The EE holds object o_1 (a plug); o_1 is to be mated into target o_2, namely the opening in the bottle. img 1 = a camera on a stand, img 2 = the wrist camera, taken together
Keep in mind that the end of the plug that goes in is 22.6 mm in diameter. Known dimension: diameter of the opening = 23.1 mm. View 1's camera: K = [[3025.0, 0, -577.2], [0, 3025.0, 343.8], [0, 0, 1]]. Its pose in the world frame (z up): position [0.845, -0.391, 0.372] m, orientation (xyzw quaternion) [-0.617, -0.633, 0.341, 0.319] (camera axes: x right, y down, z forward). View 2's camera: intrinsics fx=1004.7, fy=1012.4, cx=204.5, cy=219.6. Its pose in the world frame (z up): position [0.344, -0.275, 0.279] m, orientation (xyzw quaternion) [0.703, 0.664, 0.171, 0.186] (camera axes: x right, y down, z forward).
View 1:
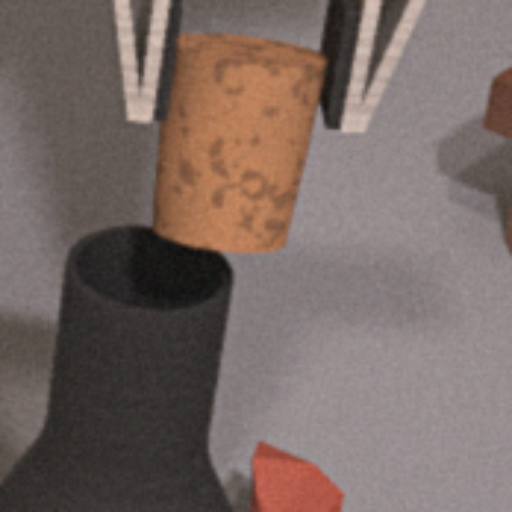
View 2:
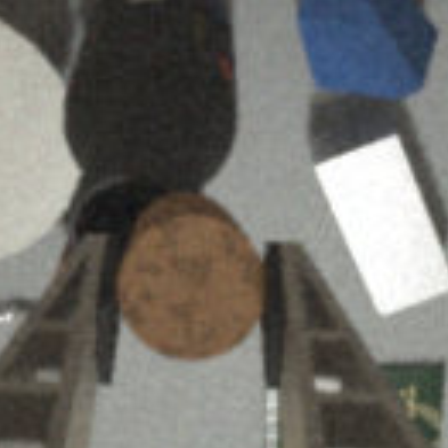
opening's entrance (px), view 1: [149, 269]
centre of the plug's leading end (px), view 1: [218, 234]
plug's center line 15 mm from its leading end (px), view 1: [233, 141]
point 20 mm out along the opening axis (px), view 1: [164, 160]
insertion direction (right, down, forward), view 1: [0.02, 0.83, 0.56]
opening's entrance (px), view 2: [135, 234]
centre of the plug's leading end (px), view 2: [185, 246]
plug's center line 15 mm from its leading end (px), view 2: [189, 266]
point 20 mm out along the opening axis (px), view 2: [127, 291]
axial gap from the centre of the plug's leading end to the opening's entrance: 0.0062 m
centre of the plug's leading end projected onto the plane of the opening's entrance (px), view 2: [186, 229]
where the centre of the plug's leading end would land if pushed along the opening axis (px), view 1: [213, 267]
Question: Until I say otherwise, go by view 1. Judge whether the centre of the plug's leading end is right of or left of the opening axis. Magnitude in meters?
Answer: 0.0097 m right
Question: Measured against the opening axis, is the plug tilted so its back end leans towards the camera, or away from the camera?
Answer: away
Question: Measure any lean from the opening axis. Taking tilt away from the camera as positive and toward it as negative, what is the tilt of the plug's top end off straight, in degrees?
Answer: +18°
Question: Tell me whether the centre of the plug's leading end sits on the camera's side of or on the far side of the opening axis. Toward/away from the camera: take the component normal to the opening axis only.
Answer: far side
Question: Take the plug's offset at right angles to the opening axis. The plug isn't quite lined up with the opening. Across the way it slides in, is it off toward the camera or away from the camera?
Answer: away
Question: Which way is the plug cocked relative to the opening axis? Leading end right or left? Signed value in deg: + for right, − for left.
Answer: 0
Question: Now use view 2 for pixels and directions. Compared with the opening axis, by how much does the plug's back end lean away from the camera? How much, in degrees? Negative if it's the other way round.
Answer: -18
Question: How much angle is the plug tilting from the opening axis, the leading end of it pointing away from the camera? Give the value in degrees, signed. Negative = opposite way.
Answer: 18
